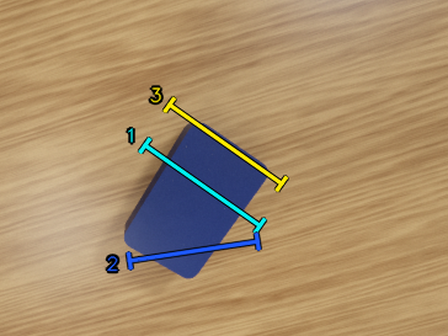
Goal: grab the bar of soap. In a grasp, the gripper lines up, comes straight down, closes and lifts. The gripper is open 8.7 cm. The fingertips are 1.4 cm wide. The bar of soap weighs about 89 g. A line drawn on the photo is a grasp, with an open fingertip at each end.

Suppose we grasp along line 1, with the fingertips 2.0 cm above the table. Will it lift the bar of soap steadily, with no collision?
Yes.
